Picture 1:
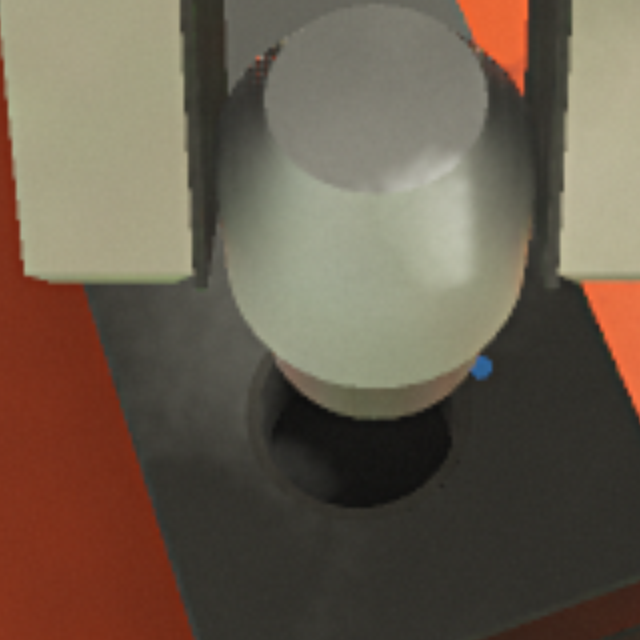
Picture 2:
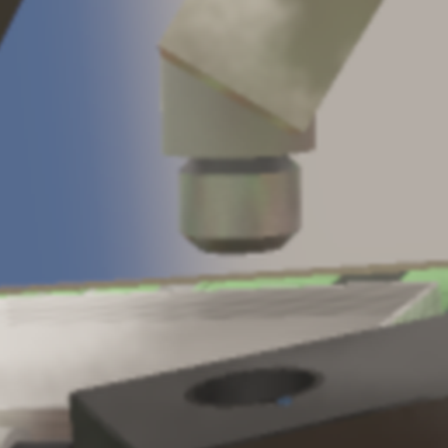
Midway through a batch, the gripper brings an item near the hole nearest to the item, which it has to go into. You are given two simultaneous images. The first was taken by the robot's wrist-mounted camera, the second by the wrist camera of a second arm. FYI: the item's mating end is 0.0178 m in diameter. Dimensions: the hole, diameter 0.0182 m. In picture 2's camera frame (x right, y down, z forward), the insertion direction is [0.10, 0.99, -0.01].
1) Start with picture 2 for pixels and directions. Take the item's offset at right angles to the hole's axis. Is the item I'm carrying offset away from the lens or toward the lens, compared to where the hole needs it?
It's offset toward the lens.
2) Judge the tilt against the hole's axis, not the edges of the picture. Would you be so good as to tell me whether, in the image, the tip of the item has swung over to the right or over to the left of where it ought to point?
It has swung 5° over to the left.
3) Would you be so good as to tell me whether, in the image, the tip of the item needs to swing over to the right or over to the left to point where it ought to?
It needs to swing 5° over to the right.
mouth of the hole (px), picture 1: (358, 410)
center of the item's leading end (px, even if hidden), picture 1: (375, 329)
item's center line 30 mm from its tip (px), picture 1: (375, 141)
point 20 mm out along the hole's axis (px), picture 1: (355, 334)
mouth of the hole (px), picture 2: (254, 386)
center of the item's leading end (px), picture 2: (241, 247)
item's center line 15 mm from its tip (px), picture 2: (239, 143)
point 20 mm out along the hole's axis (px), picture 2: (240, 249)
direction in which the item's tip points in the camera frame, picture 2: [0.02, 1.00, -0.02]
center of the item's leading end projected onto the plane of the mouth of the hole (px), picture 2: (255, 389)
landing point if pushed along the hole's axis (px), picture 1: (377, 408)
